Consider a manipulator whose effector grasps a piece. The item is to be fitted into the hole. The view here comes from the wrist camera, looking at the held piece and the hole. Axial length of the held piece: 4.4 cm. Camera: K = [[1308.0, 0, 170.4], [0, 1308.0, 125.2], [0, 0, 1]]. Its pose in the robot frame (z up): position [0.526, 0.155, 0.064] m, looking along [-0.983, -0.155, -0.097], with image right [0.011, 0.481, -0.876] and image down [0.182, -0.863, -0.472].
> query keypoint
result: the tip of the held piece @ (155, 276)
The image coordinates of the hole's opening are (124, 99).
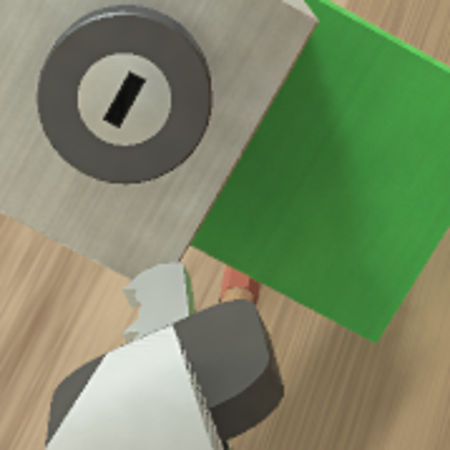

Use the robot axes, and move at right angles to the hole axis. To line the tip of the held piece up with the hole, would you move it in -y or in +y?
+y
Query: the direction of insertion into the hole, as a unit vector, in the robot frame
[-1.00, 0.04, 0.00]
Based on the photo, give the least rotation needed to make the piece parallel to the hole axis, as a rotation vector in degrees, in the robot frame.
[0, -2, 0]
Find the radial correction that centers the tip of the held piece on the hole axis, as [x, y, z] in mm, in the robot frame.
[0.3, 8.4, 10.9]
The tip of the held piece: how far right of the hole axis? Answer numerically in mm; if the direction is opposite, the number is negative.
5.5
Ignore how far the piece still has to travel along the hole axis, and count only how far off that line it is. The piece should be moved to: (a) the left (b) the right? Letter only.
a
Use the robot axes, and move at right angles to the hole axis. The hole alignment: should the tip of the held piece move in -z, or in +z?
+z
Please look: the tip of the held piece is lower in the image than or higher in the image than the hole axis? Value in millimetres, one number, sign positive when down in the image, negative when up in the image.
12.6
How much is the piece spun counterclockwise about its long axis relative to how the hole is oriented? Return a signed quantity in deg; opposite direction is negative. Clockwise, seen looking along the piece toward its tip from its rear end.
-36
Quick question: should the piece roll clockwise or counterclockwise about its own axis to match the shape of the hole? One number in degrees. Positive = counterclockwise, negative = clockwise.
36
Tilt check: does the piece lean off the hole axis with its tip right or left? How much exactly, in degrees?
Left, 2°
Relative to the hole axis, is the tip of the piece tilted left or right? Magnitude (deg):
Left, 2°
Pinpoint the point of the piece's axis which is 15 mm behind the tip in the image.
(157, 324)
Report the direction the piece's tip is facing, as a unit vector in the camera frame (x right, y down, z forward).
[-0.03, -0.23, 0.97]
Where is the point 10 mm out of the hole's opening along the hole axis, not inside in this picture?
(121, 113)
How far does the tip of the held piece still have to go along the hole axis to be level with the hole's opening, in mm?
Unclear when looking along the axis: about 41 to 62 mm. A side view would help.
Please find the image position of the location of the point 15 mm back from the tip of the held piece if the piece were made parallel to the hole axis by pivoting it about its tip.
(152, 322)
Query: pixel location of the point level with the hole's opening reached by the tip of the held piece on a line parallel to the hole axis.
(160, 180)
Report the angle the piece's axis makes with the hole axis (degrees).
2°
